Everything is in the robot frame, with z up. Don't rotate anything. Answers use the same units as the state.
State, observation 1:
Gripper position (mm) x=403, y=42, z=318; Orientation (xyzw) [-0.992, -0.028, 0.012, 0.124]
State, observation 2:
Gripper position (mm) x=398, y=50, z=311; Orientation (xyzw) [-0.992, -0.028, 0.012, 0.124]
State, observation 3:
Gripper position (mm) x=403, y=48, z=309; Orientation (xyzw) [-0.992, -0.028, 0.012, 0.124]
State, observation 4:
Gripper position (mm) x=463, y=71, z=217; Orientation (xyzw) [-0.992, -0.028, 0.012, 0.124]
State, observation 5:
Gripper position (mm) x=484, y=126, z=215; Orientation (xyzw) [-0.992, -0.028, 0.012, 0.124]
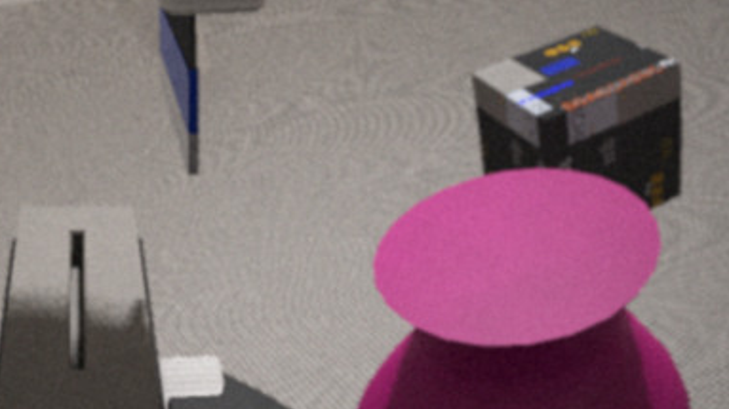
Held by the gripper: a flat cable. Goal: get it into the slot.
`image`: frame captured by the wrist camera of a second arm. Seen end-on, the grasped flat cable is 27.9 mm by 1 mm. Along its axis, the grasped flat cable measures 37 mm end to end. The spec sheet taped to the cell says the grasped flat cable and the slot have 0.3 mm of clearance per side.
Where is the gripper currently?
x=484, y=126, z=215

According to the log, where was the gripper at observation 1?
x=403, y=42, z=318
